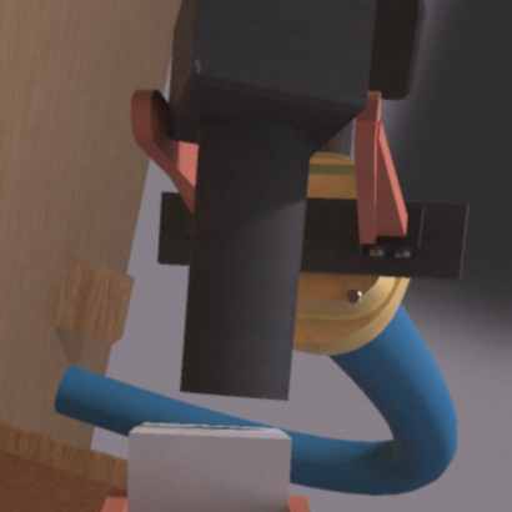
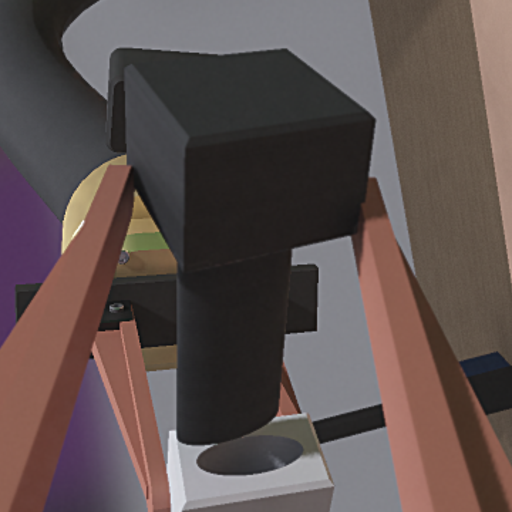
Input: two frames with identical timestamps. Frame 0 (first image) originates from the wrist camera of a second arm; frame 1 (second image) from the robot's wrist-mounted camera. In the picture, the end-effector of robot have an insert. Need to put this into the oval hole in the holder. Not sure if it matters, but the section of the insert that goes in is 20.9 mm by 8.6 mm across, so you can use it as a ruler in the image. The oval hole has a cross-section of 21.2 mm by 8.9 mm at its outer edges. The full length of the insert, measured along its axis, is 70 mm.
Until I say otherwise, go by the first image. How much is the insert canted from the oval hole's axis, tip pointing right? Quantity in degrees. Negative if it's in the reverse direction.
-2
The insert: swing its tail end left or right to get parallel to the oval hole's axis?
Left
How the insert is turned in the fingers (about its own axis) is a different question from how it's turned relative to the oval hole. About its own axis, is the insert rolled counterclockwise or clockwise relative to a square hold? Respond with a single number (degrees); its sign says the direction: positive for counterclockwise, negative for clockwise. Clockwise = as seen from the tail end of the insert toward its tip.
24
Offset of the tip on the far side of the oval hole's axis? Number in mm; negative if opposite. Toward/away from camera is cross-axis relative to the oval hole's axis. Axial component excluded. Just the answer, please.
-3
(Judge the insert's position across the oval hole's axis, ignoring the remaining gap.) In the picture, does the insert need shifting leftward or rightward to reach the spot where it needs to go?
It needs shifting leftward.
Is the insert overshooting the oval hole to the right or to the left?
right
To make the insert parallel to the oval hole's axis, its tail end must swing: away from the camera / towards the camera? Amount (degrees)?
Away, 1 degree
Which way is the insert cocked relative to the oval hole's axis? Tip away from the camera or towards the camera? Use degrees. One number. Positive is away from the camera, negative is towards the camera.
1
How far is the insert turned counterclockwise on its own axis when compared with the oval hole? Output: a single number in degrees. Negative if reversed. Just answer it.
11
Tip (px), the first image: (234, 396)
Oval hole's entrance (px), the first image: (211, 427)
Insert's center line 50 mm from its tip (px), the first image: (257, 118)
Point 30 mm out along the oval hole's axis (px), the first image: (217, 268)
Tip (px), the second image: (228, 421)
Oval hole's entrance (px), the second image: (250, 455)
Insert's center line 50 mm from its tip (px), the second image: (239, 198)
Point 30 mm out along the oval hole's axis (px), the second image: (265, 335)
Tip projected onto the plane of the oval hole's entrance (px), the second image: (226, 444)
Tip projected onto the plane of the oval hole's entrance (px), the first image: (233, 429)
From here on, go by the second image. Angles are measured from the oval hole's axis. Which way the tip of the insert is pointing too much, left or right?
It points too much to the right.
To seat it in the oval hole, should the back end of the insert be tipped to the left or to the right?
right
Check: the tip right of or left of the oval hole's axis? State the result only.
Left
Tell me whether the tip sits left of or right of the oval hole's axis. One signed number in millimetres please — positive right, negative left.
-5
